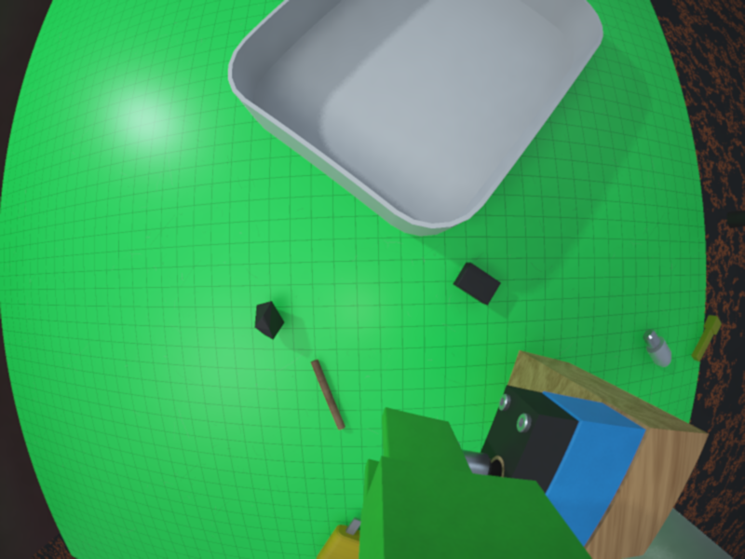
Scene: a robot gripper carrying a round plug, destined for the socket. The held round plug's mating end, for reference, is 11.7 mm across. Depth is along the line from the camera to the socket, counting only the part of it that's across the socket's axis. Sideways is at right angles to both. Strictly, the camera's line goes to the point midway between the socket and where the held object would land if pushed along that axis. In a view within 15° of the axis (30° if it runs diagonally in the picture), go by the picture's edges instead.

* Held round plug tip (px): [486, 469]
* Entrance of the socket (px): [494, 475]
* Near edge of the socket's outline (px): [501, 476]
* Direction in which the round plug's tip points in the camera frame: [0.96, 0.27, 0.00]
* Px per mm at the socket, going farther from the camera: 1.2
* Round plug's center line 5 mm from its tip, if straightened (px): [474, 467]
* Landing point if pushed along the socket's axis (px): [491, 469]

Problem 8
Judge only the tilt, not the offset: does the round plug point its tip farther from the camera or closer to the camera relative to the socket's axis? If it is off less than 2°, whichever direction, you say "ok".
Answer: ok

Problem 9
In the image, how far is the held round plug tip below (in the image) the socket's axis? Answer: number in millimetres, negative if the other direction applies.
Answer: -1.9

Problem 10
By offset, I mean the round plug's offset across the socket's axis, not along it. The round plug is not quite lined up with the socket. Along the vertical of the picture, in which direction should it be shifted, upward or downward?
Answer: Downward

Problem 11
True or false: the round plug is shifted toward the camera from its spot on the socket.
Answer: False
